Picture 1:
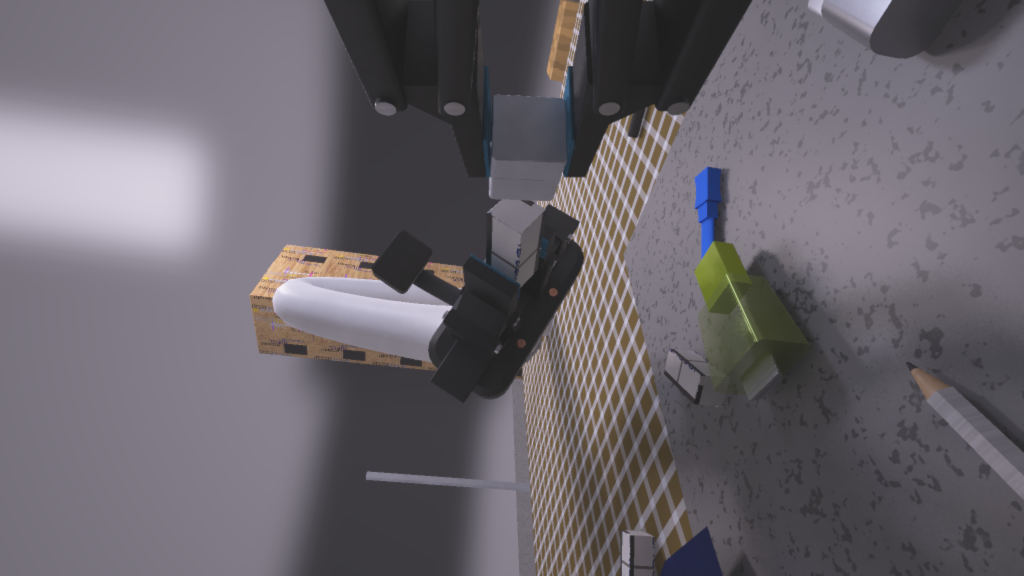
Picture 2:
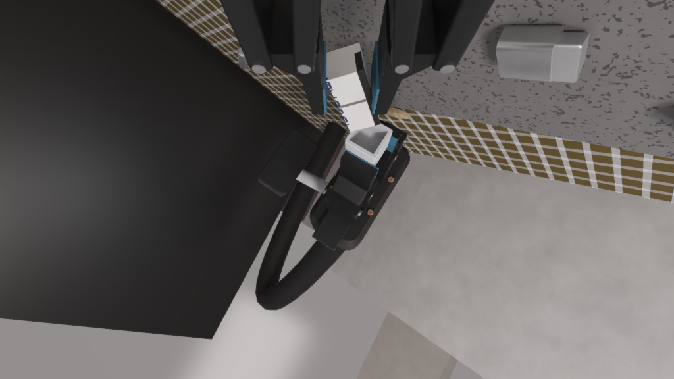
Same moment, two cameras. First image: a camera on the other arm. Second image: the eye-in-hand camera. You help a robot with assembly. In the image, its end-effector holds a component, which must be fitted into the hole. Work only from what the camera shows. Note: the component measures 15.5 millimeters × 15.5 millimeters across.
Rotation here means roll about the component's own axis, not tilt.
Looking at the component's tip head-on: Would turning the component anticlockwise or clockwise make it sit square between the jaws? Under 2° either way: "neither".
Anticlockwise

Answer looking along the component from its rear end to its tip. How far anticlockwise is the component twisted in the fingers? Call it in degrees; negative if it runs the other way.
5

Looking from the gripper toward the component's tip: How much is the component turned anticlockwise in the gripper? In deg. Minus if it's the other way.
5

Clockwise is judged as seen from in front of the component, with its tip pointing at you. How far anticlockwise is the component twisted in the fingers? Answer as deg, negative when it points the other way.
-5
